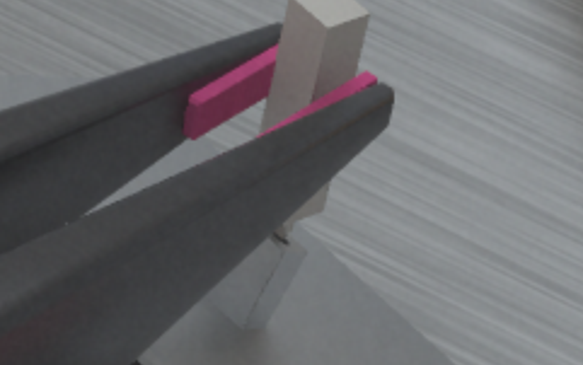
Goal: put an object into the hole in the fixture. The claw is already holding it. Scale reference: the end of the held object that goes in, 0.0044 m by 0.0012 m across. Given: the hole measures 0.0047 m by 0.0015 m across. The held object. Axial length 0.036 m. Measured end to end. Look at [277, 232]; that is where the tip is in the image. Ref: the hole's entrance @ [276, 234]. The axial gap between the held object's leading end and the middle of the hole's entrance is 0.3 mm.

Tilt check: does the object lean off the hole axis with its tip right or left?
right

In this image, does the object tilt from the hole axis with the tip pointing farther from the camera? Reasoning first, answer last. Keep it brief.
If it were straight, the object would be seen about 68° from end-on
It's seen about 52° from end-on
Its back end leans 68 - 52 = 16° closer to the camera, so its tip points farther from the camera
Answer: yes
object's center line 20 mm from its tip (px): [306, 108]
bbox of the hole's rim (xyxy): [263, 223, 290, 244]
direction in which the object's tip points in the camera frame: [-0.26, 0.82, 0.51]
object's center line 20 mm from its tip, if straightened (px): [349, 103]
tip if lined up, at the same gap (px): [277, 232]
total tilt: 21 degrees
